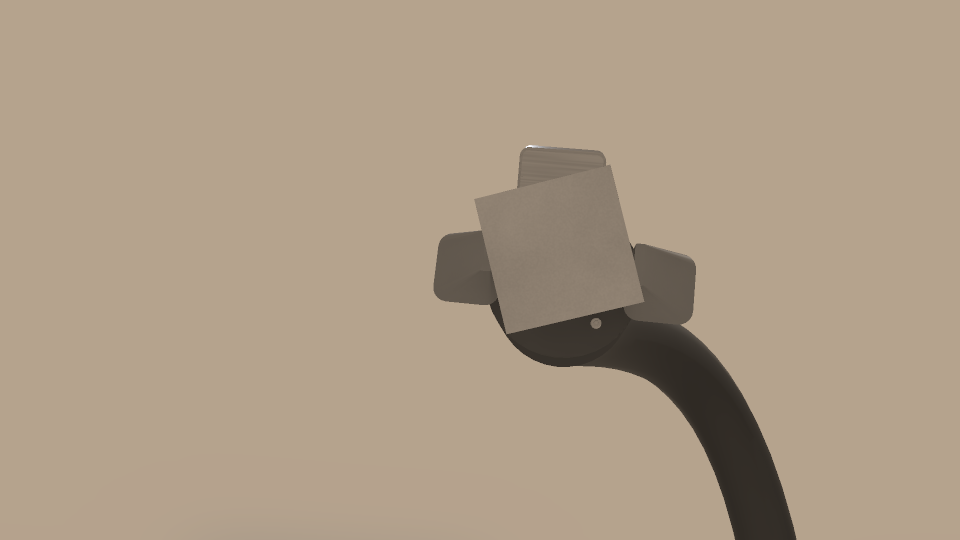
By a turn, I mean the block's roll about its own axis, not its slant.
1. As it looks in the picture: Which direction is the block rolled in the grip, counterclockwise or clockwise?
Counterclockwise
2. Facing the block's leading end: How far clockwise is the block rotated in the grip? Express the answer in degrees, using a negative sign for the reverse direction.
-19
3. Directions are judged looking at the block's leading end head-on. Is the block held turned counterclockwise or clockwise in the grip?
Counterclockwise
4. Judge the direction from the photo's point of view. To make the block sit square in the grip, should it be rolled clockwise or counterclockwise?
Clockwise
